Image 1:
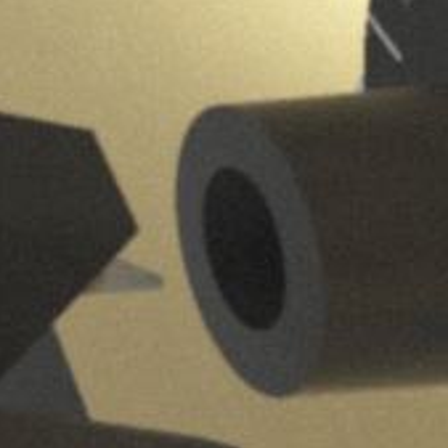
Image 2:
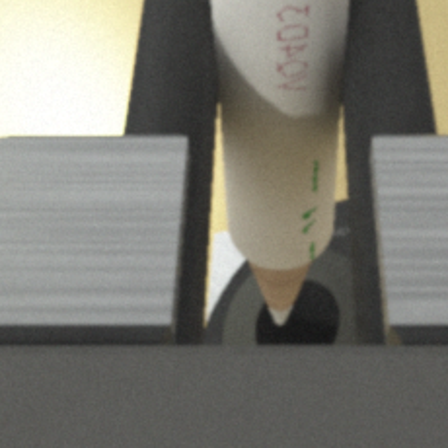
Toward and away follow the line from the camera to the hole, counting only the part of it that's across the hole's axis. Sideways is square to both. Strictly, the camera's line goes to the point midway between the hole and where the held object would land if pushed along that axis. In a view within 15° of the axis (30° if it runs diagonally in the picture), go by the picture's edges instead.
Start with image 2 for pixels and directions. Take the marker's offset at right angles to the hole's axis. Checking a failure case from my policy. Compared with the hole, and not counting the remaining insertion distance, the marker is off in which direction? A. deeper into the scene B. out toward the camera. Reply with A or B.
B

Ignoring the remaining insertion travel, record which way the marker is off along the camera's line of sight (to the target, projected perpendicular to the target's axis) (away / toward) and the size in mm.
Toward, 3.3 mm

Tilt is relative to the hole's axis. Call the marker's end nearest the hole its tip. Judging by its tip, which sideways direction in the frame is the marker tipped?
Left

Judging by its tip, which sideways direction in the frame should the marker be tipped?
Right

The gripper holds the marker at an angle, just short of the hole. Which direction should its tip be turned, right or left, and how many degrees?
Right, 17 degrees
